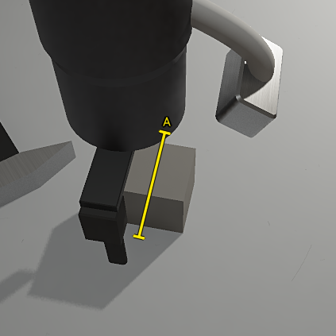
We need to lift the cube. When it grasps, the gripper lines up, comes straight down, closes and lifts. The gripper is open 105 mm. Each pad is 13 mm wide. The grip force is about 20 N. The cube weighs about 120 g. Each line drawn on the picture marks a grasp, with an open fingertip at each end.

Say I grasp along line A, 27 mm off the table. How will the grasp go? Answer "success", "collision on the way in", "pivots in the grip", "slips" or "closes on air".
success
